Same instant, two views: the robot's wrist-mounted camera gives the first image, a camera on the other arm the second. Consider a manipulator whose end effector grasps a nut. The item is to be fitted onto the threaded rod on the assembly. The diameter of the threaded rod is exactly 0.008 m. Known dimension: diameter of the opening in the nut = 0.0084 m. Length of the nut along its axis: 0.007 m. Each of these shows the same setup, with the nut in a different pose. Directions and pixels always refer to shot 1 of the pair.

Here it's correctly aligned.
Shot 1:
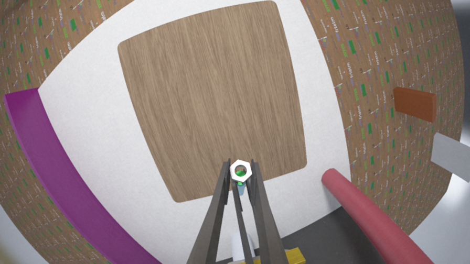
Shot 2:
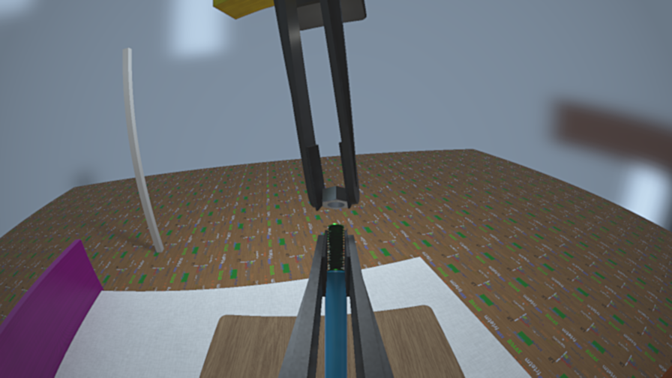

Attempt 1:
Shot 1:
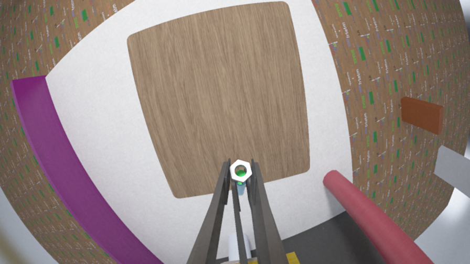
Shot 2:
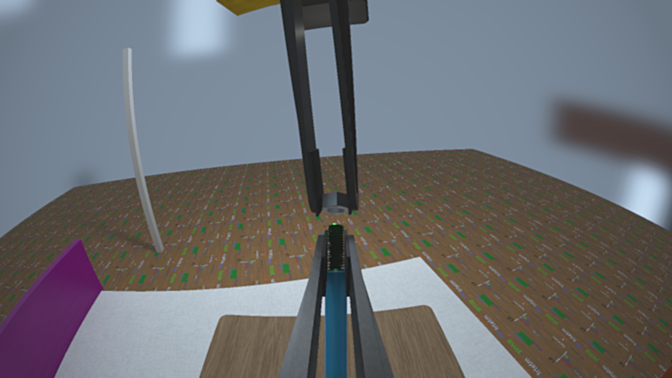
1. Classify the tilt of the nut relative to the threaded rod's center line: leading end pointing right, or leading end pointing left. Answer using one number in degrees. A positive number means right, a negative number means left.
0
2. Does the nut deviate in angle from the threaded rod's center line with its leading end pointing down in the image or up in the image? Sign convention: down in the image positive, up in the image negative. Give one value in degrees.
0

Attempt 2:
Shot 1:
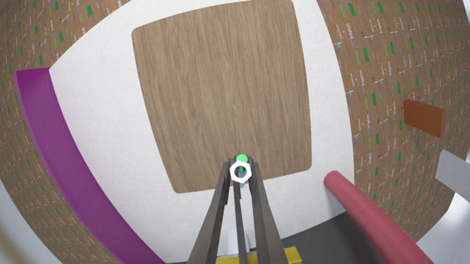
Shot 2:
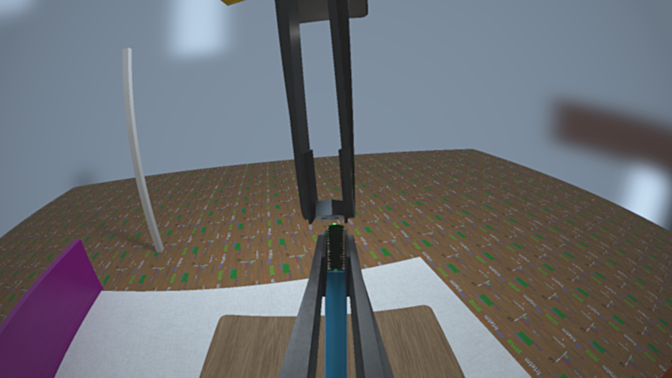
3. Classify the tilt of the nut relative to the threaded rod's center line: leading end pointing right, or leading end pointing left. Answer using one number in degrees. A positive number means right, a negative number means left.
+1
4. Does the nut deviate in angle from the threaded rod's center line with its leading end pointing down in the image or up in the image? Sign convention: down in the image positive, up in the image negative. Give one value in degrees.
-7

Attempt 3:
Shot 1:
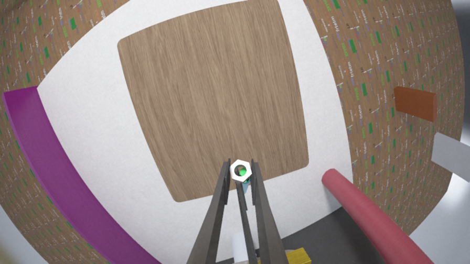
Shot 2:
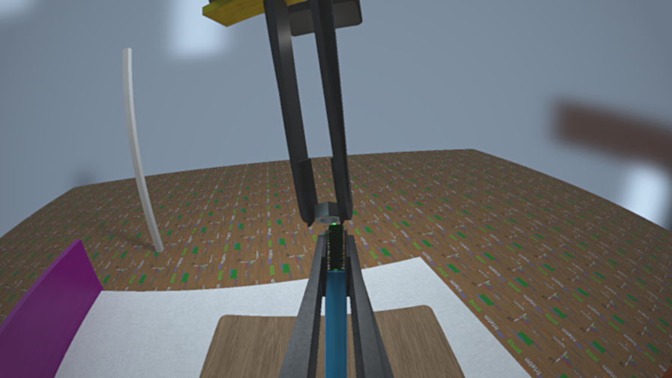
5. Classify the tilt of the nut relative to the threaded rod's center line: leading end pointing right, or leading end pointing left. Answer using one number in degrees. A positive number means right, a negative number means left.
+3
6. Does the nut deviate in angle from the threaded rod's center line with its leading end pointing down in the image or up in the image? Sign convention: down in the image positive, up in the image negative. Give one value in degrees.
+1

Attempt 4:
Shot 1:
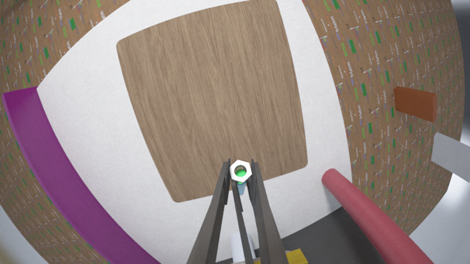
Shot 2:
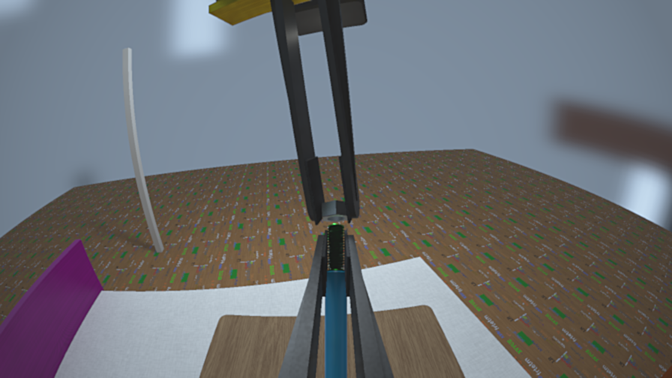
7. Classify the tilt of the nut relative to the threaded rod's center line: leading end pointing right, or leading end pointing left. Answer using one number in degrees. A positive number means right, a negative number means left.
+2
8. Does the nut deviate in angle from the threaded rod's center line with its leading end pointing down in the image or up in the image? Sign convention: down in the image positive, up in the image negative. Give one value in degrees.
-2
